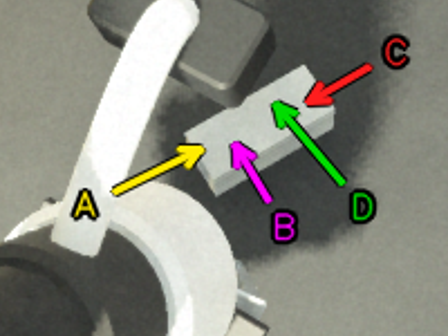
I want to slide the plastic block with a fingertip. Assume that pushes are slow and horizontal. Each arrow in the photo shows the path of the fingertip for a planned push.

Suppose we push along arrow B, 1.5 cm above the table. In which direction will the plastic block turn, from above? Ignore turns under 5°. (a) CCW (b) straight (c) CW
c
